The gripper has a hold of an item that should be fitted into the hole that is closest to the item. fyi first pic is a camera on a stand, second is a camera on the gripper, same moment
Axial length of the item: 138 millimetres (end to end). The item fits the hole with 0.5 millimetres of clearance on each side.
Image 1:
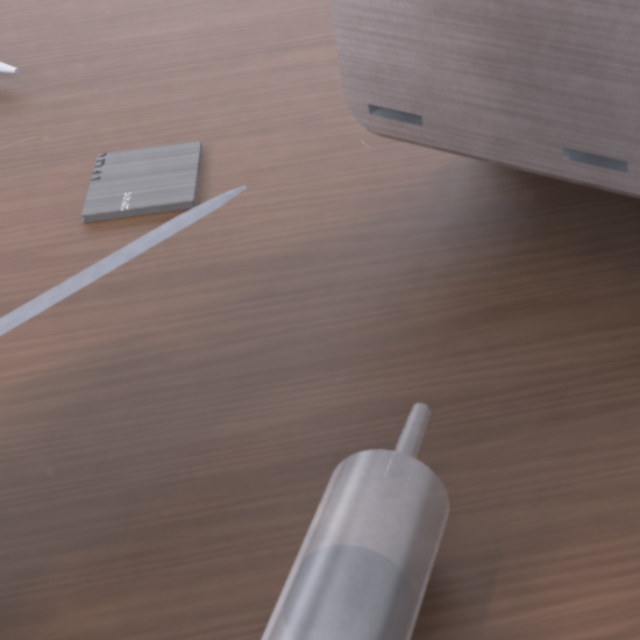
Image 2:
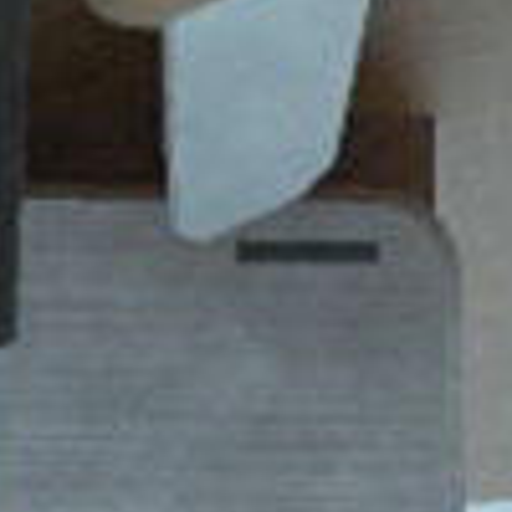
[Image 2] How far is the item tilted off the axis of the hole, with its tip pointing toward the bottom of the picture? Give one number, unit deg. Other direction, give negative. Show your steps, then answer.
Tip at [249, 215]
50 mm back along its center line: [269, 15]
If it were straight, that would be at [233, 42]
The difference has a component of 27.8 px toward the top of the picture
At about 17.18 px/mm, that's 27.8 / 17.18 = 1.6 mm
Its back end leans asin(1.6 / 50) = 2° that way, so its tip points toward the bottom of the picture
=> 2

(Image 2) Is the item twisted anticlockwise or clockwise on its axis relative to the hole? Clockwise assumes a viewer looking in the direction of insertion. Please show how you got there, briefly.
Across its tip, its midline runs from [200, 238] to [298, 192]
Matched to the hole, that would run from [194, 214] to [304, 216]
So it's rolled about 26° anticlockwise
=> Anticlockwise

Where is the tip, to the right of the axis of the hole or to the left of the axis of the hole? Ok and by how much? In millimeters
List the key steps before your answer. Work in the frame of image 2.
Tip at [249, 215], hole at [306, 251]
Gap along the axis ≈ 47.0 mm
Pushed straight in, it lands at [258, 310]
Its miss has a component of 46.8 px to the left
Scale that way ≈ 10.52 px/mm
Offset = 46.8 / 10.52 = 4.4 mm
=> 4.4 mm left

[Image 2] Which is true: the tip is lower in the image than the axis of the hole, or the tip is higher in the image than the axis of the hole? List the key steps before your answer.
Tip at [249, 215], hole at [306, 251]
Gap along the axis ≈ 47.0 mm
Pushed straight in, it lands at [258, 310]
Its miss has a component of 59.5 px toward the bottom of the picture
Scale that way ≈ 10.32 px/mm
Offset = 59.5 / 10.32 = 5.8 mm
=> Lower

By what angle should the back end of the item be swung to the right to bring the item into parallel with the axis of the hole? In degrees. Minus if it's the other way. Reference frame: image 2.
-2

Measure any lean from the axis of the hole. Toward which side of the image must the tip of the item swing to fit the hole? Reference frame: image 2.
Right
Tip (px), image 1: [233, 191]
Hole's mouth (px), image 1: [395, 114]
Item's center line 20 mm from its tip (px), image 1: [141, 244]
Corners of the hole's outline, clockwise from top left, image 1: [368, 103], [421, 115], [423, 126], [369, 114]
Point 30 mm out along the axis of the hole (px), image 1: [289, 176]
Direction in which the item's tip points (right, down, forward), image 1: [0.62, -0.50, 0.60]
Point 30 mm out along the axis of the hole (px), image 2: [307, 187]
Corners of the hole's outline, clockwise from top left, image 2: [234, 239], [377, 240], [377, 263], [234, 262]
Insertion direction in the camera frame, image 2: [-0.03, 0.34, 0.94]
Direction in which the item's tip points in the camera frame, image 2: [-0.06, 0.37, 0.93]
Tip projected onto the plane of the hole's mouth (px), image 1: [409, 90]

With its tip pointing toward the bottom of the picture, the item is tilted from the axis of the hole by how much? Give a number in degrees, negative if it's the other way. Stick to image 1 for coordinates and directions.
0

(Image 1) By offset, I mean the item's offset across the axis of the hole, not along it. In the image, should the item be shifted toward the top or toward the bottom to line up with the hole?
Toward the bottom

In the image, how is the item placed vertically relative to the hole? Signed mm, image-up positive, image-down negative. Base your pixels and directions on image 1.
+2.6 mm

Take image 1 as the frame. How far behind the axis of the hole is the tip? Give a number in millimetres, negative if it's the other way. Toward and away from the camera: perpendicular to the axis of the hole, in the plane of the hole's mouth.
-6.8

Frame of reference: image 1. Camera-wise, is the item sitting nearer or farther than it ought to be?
nearer
